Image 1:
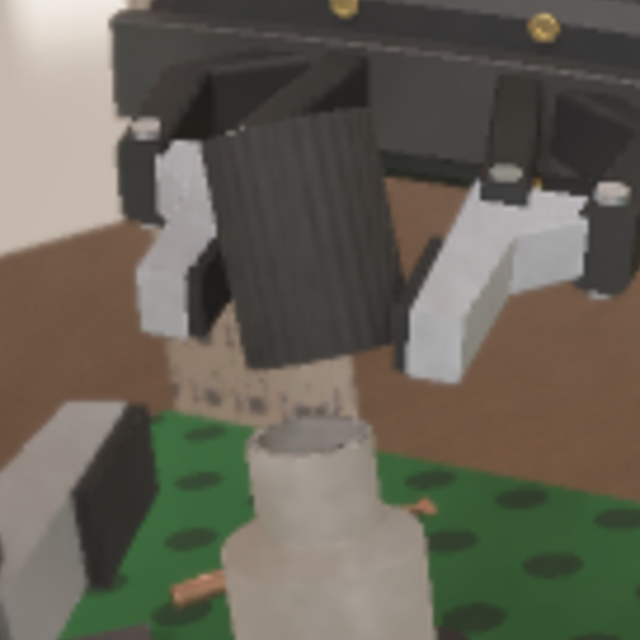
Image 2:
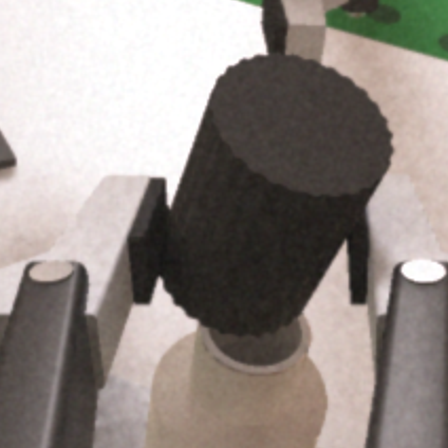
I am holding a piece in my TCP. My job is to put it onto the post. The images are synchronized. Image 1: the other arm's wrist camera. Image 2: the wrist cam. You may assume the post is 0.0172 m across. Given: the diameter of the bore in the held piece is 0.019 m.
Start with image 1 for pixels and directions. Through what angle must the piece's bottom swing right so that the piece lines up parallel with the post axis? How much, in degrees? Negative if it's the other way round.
-6
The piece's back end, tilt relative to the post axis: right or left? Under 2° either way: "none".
left
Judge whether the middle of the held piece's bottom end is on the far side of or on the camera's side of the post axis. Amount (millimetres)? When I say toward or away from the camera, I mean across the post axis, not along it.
camera's side, 1.9 mm
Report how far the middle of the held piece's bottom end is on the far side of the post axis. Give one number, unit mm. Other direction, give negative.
-1.9
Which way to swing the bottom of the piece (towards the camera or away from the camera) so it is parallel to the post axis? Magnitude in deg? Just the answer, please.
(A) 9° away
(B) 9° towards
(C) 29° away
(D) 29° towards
A
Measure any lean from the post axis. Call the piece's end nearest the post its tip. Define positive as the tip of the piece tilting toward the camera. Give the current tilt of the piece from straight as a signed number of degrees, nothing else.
9
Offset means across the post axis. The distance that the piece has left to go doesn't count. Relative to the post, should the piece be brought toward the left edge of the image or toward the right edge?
It should be brought toward the left edge.
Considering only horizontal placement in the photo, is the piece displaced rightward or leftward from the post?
It's displaced rightward.
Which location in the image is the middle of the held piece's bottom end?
(330, 349)
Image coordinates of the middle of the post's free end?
(308, 434)
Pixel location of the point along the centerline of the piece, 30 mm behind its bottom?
(285, 126)
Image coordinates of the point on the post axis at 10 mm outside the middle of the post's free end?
(300, 363)
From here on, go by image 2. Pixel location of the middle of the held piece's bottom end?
(235, 267)
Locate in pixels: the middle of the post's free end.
(255, 328)
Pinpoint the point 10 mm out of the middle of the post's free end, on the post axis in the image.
(265, 283)
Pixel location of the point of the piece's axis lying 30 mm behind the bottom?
(304, 121)
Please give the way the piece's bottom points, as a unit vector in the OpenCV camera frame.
[-0.33, 0.59, 0.73]
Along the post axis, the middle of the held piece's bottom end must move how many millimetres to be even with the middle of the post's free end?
11.9 mm
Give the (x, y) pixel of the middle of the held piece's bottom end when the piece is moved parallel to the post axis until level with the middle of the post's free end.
(224, 322)
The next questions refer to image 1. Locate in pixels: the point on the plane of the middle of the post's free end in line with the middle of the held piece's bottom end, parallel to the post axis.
(340, 435)
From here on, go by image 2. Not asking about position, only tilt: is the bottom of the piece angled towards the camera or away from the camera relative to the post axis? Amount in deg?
away, 6°
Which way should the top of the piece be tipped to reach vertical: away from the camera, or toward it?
away
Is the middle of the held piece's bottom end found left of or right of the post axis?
left
